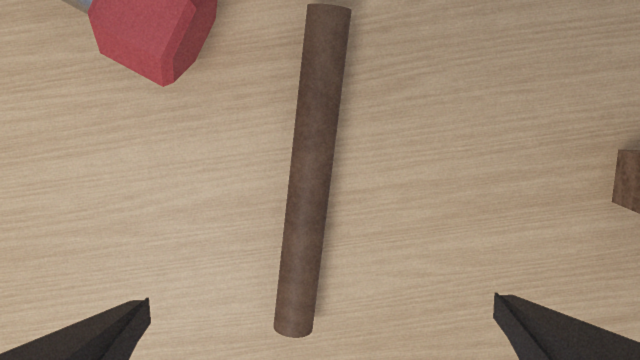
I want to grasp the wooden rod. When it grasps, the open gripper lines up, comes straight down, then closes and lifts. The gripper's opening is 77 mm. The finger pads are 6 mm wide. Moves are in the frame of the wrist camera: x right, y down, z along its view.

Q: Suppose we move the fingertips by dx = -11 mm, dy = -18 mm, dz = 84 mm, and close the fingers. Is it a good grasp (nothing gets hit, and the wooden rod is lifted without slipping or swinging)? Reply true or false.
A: false
